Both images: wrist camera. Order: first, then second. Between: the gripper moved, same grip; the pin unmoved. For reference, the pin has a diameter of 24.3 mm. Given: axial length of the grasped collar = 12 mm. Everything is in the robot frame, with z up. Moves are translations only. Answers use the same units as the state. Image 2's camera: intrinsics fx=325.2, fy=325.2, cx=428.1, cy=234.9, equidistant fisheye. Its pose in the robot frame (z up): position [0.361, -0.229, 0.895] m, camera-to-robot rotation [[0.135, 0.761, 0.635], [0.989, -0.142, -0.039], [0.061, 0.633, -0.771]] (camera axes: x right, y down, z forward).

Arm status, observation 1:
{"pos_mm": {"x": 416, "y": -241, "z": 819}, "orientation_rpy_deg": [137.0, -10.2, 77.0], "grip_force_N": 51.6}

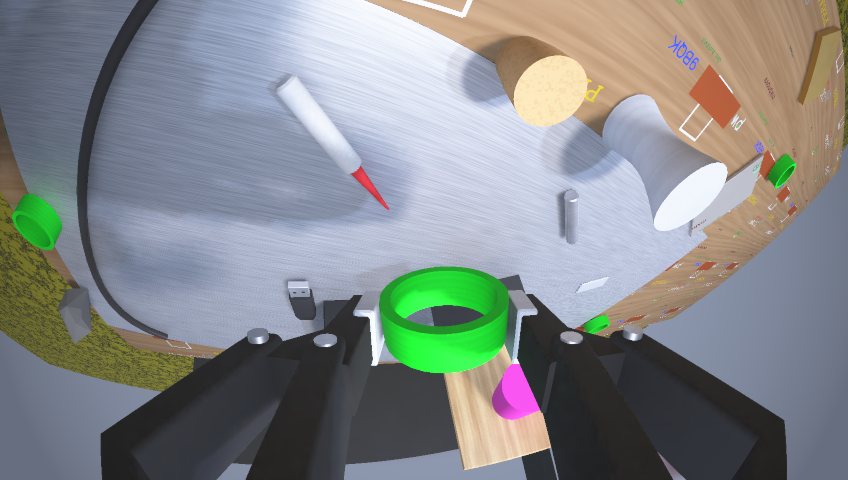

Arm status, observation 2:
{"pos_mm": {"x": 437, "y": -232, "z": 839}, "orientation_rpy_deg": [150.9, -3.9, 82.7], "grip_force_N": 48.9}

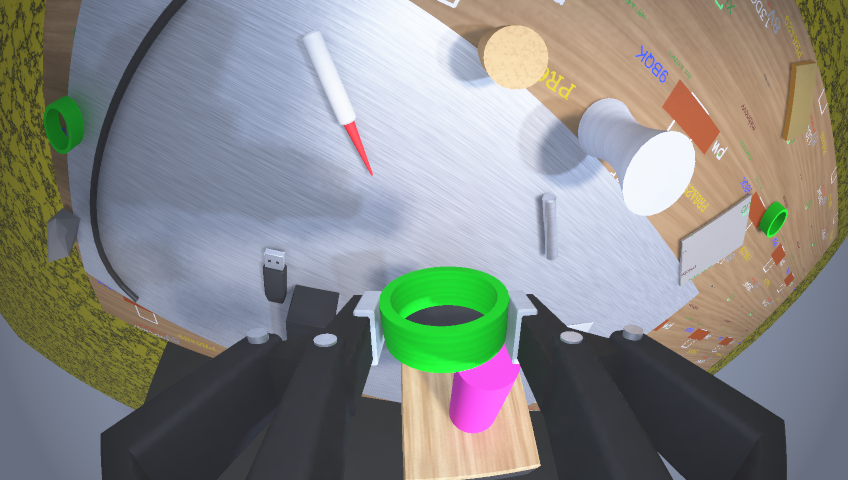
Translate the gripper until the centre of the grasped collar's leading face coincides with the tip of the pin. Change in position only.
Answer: {"x": 31, "y": 14, "z": -4}
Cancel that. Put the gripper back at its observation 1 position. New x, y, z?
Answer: {"x": 416, "y": -241, "z": 819}
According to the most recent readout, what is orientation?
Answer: [150.9, -3.9, 82.7]
